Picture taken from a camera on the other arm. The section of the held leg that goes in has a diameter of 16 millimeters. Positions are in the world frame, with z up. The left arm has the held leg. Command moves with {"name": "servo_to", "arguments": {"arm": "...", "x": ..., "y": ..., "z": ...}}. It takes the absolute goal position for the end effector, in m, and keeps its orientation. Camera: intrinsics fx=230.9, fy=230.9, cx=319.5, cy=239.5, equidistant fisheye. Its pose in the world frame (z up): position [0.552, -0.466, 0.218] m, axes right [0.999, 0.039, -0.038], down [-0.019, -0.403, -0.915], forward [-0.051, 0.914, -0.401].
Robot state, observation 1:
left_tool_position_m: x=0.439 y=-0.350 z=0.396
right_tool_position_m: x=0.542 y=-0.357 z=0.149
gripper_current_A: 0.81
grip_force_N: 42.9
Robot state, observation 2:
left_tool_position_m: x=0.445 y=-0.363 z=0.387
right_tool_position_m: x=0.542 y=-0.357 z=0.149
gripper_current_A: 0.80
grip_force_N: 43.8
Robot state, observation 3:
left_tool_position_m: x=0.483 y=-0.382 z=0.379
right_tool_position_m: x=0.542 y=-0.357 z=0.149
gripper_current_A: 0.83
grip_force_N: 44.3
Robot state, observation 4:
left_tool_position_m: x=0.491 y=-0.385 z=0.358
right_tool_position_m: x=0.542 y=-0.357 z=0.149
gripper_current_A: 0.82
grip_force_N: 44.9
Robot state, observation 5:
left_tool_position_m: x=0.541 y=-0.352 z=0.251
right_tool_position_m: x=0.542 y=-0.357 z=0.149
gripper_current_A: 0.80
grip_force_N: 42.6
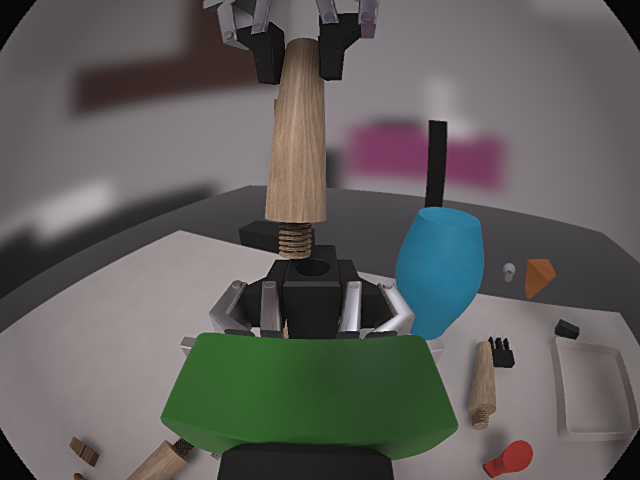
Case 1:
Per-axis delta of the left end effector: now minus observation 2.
x=0.096 y=0.011 z=-0.136
